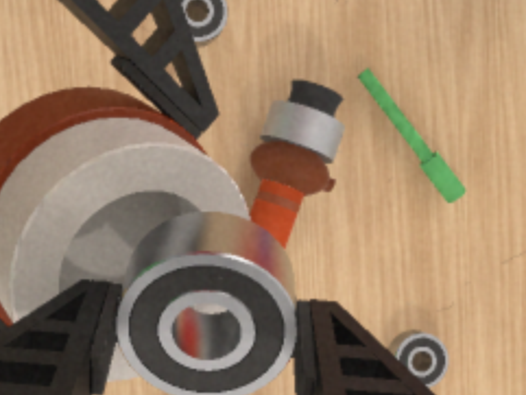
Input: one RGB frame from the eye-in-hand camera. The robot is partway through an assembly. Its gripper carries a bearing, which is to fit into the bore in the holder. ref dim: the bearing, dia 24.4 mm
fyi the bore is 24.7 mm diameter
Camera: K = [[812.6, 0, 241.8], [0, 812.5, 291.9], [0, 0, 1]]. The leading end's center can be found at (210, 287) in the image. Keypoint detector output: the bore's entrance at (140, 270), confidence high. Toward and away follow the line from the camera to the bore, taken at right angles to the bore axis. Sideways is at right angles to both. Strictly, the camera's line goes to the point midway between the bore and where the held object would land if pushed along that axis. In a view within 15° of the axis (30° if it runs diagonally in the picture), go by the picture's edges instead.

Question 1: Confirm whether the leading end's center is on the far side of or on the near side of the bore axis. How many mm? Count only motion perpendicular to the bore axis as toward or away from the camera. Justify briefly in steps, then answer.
Leading end at (210, 287), bore at (140, 270)
Gap along the axis ≈ 7.4 mm
Pushed straight in, it lands at (186, 265)
Its miss has a component of 29.2 px to the far side
Scale that way ≈ 5.39 px/mm
Offset = 29.2 / 5.39 = 5.4 mm
=> Far side, 5.4 mm
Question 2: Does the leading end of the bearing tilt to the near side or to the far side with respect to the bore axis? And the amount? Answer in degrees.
Far side, 19°
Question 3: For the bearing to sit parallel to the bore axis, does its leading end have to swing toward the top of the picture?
No
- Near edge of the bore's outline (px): (86, 220)
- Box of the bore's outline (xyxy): [59, 190, 214, 343]
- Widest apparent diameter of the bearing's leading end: 169 px
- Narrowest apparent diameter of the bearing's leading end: 142 px
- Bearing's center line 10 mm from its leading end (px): (207, 327)
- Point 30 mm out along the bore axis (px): (246, 378)
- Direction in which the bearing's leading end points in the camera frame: [0.01, -0.54, 0.84]
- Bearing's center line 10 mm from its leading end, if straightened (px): (246, 320)
